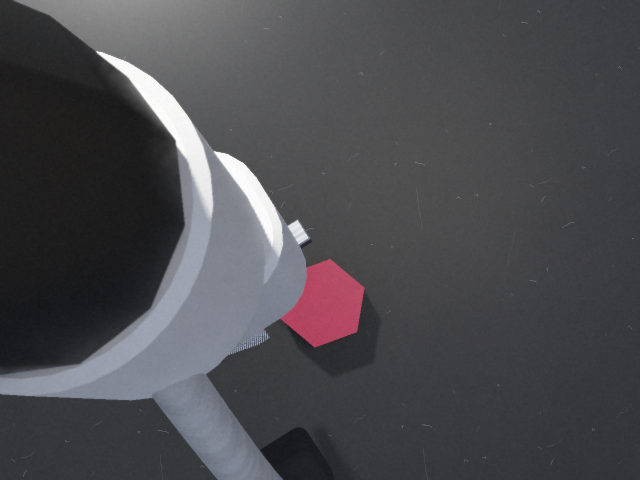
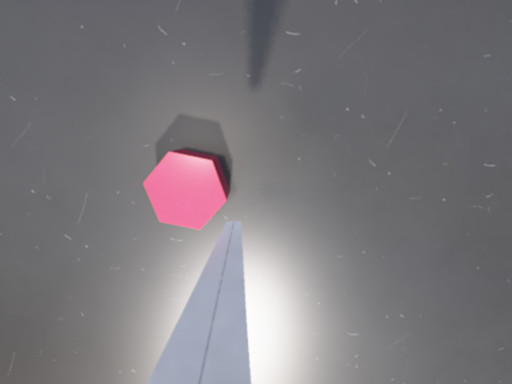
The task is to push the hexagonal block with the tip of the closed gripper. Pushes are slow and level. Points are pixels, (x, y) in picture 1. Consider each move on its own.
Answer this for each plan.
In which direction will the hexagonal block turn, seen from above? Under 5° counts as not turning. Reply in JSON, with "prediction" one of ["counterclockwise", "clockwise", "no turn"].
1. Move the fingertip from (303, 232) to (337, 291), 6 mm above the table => {"prediction": "clockwise"}
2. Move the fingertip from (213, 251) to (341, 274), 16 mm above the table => {"prediction": "clockwise"}
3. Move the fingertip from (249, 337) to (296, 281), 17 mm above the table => {"prediction": "clockwise"}
